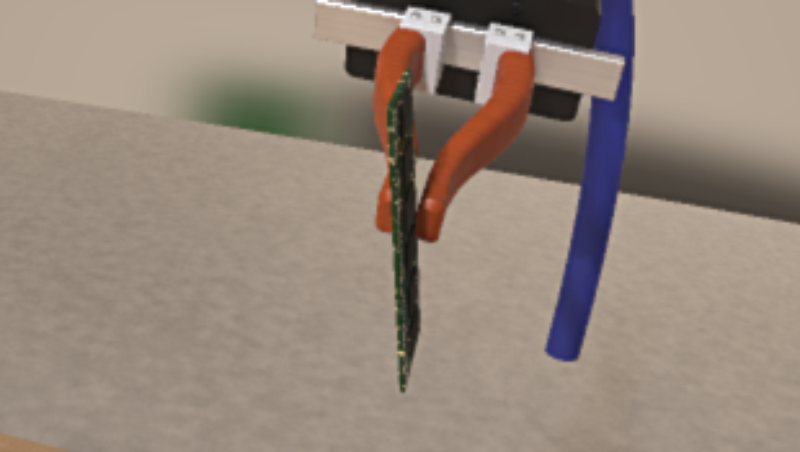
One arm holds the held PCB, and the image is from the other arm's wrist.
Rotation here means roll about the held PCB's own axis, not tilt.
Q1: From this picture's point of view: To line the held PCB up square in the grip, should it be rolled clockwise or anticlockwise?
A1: clockwise
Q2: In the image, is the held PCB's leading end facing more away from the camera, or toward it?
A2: toward
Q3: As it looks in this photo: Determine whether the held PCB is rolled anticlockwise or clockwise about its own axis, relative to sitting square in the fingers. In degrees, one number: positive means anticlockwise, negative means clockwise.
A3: 11
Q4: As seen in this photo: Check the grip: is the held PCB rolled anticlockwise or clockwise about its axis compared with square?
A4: anticlockwise
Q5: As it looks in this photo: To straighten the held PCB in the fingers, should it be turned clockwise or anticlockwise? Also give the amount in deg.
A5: clockwise, 11 deg
